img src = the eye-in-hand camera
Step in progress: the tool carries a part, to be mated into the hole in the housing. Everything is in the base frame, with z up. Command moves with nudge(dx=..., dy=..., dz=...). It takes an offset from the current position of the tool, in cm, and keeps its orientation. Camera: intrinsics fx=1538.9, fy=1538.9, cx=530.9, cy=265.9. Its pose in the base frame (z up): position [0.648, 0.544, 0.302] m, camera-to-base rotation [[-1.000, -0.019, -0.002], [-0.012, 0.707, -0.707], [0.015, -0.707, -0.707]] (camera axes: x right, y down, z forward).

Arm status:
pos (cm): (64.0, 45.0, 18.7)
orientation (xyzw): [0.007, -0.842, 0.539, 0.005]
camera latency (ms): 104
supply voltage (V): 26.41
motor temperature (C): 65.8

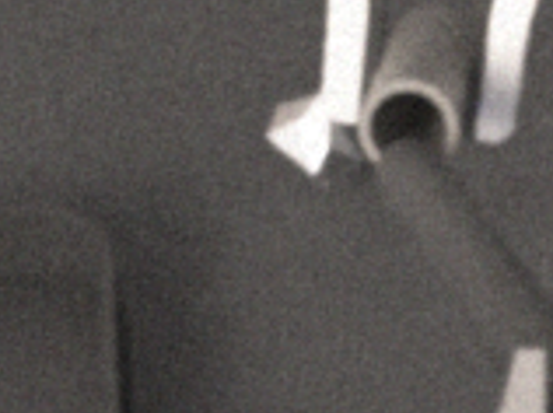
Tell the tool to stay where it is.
nudge(dx=0.0, dy=0.0, dz=0.0)
